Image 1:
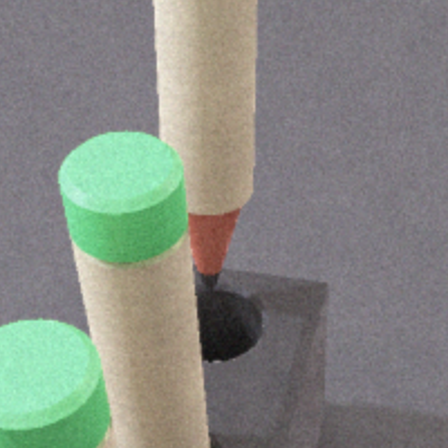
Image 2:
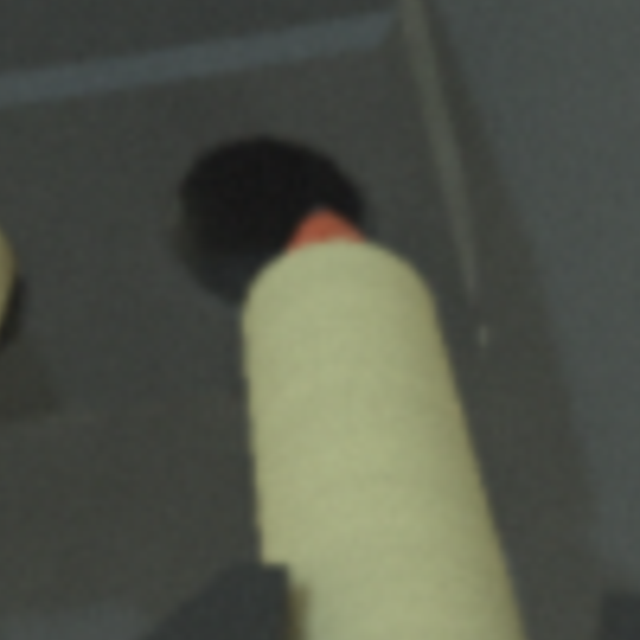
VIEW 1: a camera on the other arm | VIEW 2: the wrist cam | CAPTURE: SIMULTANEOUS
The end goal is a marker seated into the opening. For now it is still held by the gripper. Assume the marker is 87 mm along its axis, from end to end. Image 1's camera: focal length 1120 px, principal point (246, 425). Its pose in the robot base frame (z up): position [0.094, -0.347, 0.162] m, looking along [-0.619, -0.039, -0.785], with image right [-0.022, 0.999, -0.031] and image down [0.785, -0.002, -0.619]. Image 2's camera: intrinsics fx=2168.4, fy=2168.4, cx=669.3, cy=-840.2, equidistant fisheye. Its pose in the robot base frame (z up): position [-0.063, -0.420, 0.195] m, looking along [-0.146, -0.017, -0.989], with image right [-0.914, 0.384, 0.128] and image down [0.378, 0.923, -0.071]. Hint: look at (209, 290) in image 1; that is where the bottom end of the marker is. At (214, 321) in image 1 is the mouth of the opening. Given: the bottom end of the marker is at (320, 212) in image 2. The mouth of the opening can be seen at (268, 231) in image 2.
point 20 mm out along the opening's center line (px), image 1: (206, 223)
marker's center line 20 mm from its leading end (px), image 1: (208, 183)
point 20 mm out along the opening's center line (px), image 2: (256, 346)
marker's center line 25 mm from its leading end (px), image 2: (346, 362)
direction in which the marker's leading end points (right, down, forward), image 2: [-0.21, 0.06, 0.98]
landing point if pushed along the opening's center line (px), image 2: (321, 202)
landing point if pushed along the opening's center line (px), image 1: (210, 299)
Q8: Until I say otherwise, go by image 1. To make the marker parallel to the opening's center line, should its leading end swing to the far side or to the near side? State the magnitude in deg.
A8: 4° to the far side
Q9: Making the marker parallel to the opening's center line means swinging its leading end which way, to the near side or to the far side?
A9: far side
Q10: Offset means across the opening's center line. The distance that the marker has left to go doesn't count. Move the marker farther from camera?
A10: No
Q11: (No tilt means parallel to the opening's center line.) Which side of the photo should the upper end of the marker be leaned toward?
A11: The left.
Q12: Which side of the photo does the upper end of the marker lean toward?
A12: The right.
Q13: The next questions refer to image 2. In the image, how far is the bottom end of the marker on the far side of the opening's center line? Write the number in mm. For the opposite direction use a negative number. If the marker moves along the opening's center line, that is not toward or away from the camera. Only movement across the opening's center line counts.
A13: -3.0
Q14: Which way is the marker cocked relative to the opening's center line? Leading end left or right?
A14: left
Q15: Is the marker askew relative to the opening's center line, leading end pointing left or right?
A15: left
